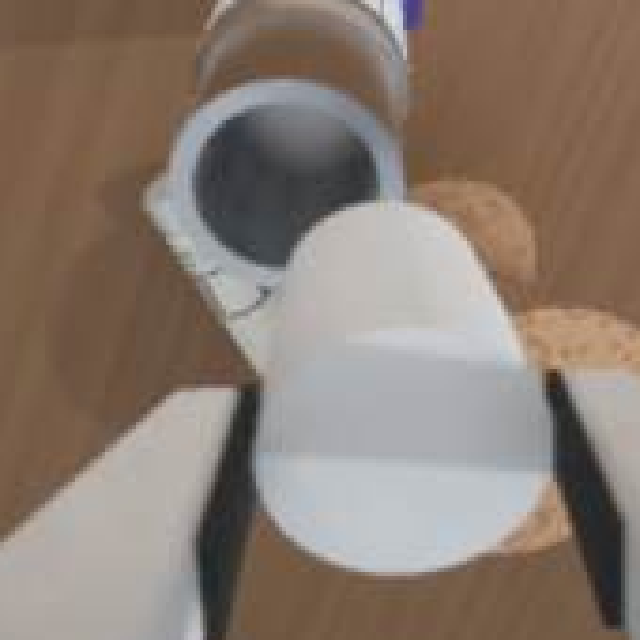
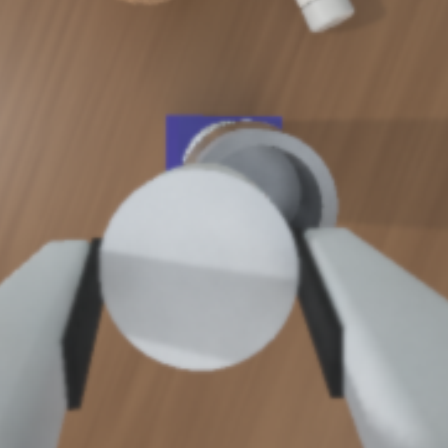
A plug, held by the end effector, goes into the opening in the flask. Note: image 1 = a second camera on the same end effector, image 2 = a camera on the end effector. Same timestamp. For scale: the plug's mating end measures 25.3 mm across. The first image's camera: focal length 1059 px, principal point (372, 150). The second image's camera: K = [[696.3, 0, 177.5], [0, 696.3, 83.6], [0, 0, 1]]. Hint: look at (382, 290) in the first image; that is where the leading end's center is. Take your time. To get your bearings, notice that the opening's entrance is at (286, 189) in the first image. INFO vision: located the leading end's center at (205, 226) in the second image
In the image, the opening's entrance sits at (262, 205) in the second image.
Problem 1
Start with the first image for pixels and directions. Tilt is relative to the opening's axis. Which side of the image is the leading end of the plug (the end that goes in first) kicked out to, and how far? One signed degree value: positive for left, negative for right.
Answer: 3°
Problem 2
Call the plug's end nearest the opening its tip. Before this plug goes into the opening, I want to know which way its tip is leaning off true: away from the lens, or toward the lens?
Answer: Away from the lens
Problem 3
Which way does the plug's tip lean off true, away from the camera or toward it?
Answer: Away
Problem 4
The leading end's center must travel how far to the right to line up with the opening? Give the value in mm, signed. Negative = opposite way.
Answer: -13
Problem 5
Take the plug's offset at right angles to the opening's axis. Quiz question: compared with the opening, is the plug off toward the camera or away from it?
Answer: Toward it
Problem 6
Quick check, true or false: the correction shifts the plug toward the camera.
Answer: False
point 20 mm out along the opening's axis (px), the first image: (275, 265)
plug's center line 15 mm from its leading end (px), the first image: (392, 365)
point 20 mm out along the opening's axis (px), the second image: (273, 218)
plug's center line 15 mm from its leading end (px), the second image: (201, 245)
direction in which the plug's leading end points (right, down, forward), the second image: [0.07, 0.01, 1.00]
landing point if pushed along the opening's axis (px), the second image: (202, 208)
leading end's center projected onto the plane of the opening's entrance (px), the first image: (379, 184)
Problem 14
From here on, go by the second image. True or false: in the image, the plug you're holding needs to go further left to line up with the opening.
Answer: False
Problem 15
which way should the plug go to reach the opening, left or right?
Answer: right
